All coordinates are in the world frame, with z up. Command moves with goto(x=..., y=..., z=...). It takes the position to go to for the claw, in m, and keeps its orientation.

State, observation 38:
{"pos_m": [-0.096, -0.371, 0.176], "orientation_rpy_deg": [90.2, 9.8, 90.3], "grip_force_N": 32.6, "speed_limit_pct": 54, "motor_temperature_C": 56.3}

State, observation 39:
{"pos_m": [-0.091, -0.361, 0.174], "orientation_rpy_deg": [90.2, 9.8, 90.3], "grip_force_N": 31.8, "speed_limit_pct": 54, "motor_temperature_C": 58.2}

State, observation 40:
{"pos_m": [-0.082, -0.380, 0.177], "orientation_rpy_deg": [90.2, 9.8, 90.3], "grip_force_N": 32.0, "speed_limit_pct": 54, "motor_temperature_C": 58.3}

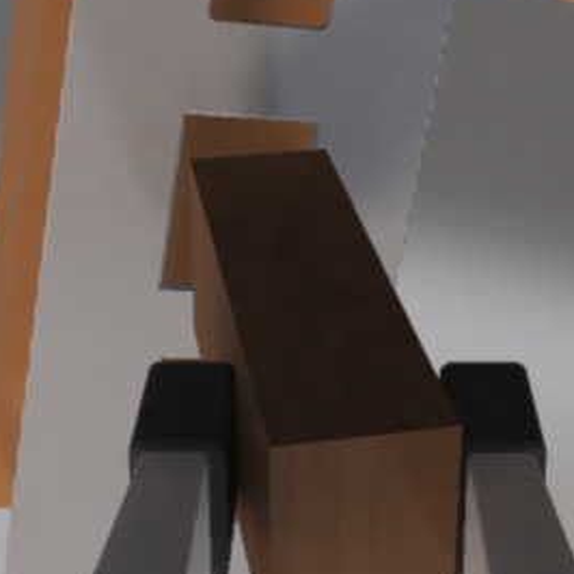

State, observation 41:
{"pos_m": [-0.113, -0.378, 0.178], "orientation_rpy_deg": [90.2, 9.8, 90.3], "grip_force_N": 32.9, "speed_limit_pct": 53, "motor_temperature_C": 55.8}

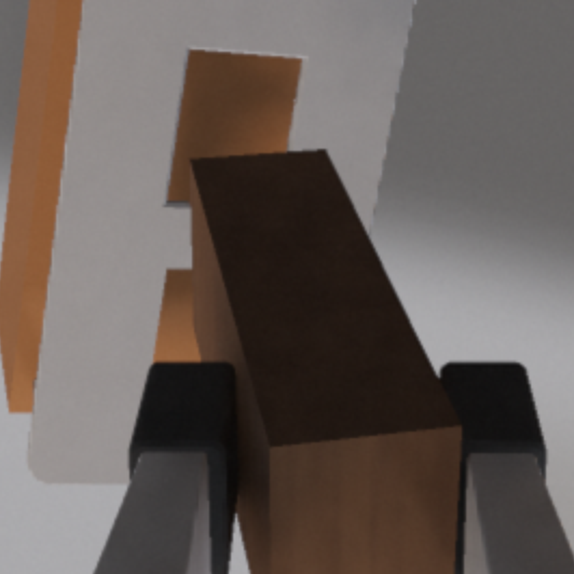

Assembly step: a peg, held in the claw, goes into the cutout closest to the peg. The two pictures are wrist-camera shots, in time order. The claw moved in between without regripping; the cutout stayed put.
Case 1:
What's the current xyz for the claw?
[-0.113, -0.378, 0.178]

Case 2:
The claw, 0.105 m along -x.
goto(x=-0.218, y=-0.378, z=0.178)
